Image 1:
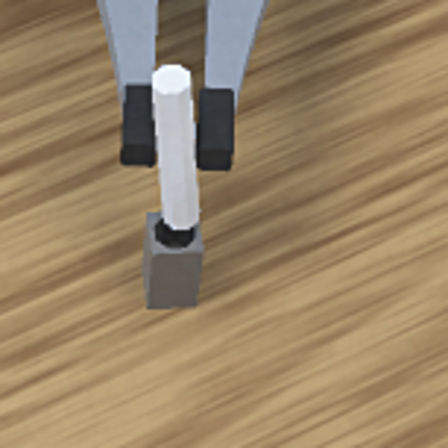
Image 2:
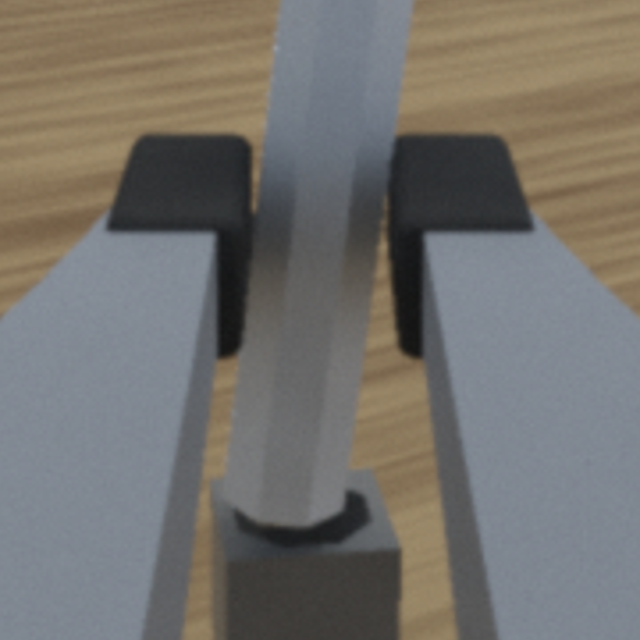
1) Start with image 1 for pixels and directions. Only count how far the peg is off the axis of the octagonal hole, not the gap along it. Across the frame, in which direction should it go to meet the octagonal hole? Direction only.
left
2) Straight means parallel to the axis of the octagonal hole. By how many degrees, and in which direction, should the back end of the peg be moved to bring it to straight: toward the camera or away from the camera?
4°, toward the camera
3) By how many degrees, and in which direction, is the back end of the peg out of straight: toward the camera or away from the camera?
4°, away from the camera
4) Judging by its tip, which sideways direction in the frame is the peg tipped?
Right
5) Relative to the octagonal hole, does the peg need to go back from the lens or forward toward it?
Forward toward the lens, 3.3 mm.
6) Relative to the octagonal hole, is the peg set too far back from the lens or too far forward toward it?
Too far back from the lens, 3.3 mm.
